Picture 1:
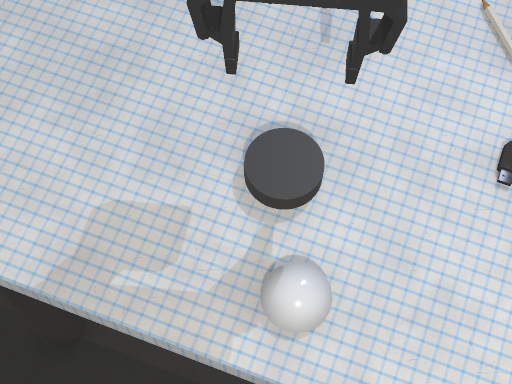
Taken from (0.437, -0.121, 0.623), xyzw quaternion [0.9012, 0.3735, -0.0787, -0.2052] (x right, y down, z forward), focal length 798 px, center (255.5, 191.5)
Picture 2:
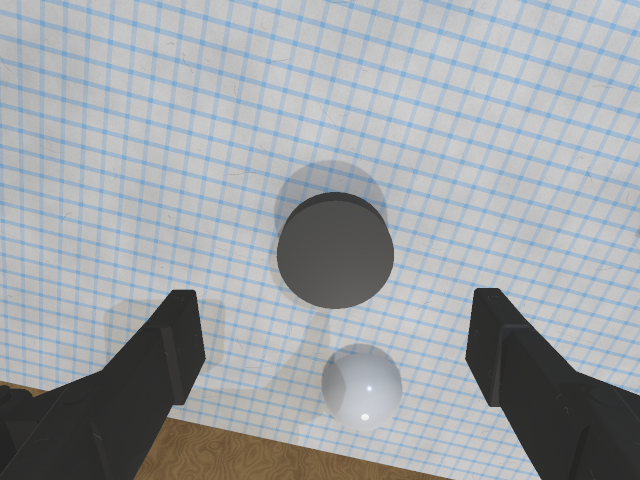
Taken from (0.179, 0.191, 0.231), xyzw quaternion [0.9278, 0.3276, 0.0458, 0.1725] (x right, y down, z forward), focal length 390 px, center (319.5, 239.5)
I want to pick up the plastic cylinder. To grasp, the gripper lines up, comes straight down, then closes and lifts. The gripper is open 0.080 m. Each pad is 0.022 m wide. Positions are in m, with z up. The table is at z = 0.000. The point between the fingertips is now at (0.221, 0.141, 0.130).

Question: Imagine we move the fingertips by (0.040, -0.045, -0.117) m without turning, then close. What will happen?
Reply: It slips out as the fingers close.

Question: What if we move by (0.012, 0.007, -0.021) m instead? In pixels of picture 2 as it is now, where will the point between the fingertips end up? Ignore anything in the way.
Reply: (372, 297)

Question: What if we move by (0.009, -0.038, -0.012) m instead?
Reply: (286, 390)

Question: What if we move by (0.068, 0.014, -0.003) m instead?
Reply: (519, 407)
